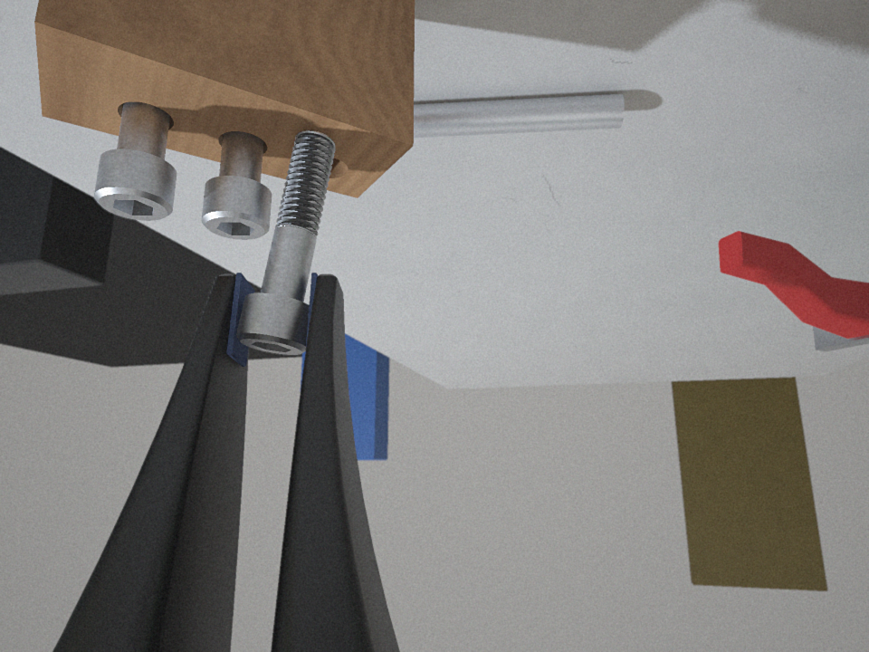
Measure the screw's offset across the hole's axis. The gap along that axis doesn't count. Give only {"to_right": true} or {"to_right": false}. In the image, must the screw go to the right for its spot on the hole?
{"to_right": true}
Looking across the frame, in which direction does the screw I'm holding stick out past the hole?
To the left.
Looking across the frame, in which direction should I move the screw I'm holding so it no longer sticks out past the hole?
To the right.
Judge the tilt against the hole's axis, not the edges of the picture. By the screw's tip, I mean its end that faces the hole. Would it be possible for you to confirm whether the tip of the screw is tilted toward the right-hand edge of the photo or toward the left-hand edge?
It is tilted toward the right-hand edge.
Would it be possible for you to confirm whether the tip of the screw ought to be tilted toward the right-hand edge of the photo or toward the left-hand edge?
It ought to be tilted toward the left-hand edge.
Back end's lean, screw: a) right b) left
b
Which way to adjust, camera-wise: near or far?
Far.
